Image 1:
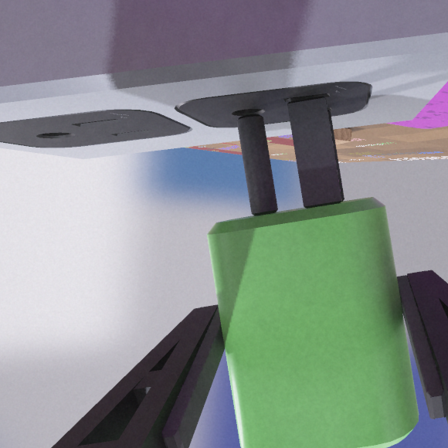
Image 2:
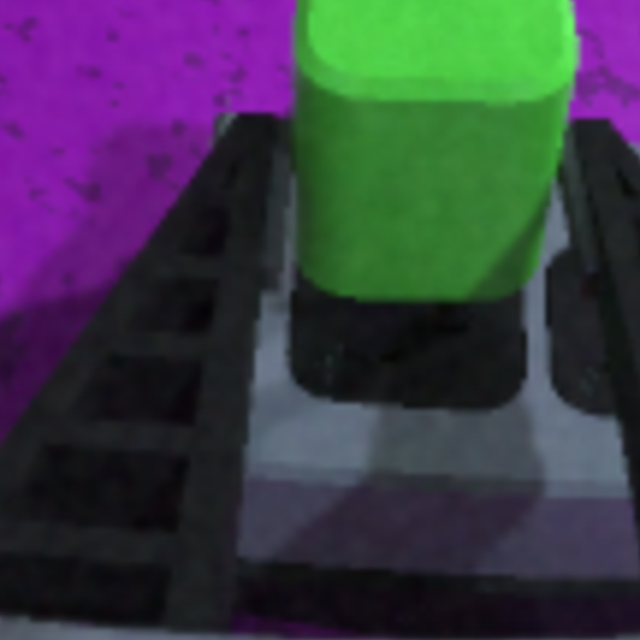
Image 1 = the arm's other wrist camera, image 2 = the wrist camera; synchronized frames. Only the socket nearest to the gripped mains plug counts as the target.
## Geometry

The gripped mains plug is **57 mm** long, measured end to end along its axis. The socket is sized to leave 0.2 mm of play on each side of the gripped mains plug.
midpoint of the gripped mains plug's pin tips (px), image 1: x=282, y=111
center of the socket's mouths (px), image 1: x=281, y=108
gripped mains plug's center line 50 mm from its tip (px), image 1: x=326, y=389
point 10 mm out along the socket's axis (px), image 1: x=287, y=164
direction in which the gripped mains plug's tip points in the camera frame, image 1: [-0.16, -0.99, 0.00]
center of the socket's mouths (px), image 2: x=408, y=315
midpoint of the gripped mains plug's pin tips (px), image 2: x=408, y=313
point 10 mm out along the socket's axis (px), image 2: x=415, y=272
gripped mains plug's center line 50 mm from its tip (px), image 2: x=432, y=57
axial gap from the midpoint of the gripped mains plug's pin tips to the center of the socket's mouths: 0.5 mm
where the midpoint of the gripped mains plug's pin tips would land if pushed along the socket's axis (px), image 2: x=407, y=315
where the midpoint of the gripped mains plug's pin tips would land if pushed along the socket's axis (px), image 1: x=281, y=108
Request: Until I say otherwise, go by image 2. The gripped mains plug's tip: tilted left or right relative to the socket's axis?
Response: right
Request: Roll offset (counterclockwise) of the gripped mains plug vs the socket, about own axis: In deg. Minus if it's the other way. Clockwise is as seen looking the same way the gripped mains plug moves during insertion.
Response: 2
